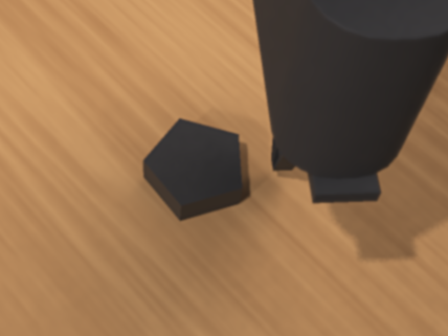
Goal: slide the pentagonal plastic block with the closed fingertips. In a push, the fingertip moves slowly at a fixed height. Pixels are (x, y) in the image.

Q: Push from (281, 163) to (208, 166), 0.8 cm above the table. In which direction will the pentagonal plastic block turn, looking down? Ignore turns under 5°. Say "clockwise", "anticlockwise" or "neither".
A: neither

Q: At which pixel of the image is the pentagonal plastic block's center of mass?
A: (196, 168)
